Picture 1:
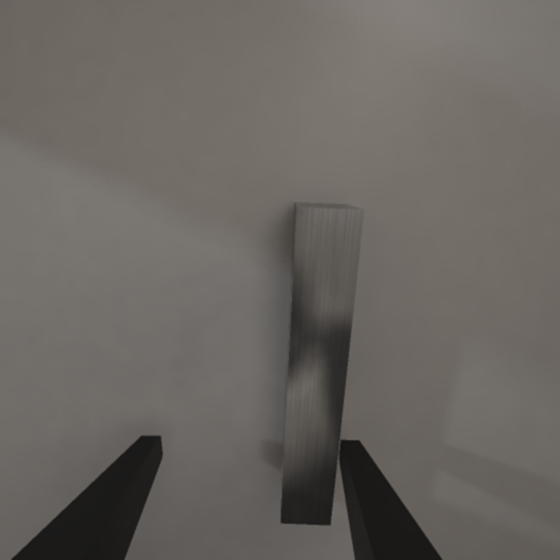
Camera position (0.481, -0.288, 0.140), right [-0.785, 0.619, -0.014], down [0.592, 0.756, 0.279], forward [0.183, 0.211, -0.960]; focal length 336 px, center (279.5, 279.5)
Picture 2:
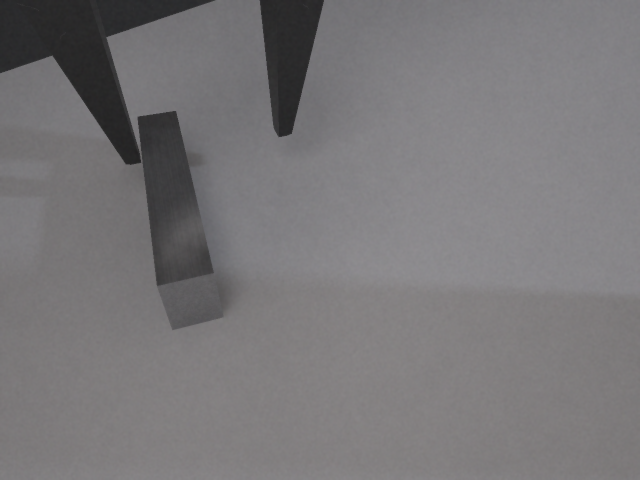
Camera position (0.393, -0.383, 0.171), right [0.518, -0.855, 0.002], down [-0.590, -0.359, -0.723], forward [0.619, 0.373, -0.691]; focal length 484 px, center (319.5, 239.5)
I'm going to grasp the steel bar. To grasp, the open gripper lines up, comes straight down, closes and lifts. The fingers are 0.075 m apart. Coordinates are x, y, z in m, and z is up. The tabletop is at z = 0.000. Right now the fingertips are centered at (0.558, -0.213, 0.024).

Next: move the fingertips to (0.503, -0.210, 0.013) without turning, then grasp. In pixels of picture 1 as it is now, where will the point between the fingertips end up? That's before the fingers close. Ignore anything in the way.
(356, 366)

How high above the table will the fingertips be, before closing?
0.013 m

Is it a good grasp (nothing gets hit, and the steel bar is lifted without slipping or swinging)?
Yes.
